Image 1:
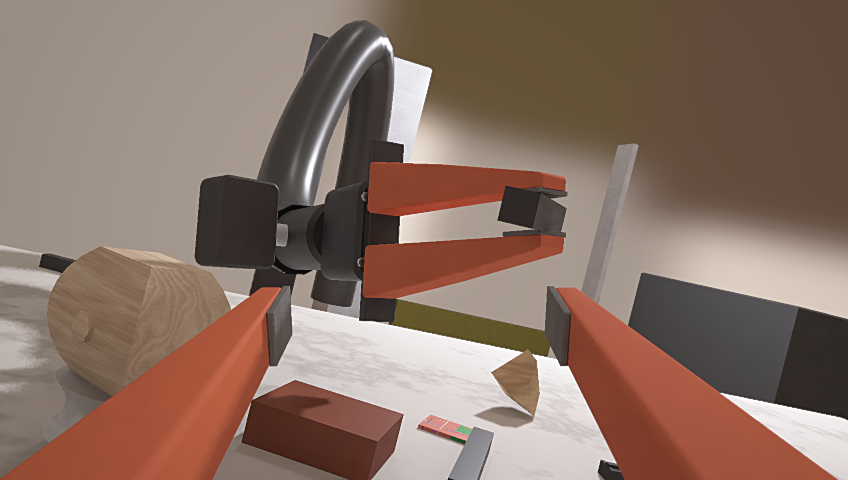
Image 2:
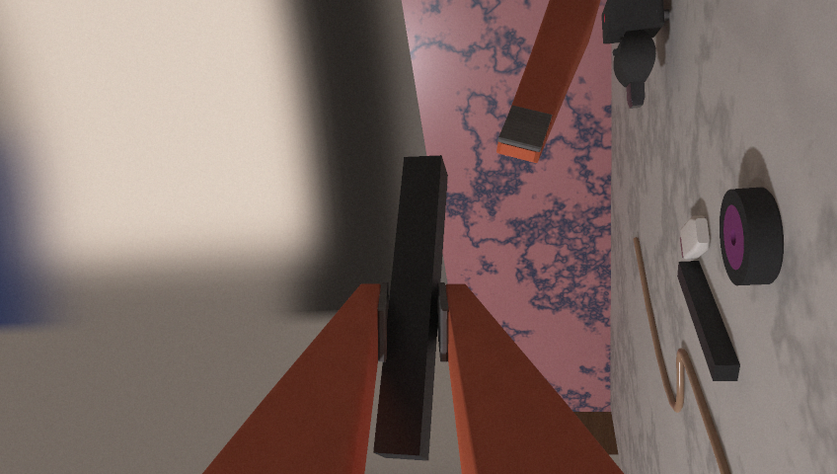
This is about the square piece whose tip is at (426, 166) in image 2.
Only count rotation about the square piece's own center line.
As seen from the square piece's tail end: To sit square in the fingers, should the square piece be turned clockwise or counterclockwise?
clockwise
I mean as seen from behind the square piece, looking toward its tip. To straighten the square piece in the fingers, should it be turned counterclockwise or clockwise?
clockwise
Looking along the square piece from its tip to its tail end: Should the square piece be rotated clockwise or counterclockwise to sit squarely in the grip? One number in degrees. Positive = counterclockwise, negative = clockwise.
12
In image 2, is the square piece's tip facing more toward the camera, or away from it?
away
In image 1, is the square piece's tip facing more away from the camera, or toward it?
toward
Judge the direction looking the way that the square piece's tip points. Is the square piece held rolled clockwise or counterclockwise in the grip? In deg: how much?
counterclockwise, 12°
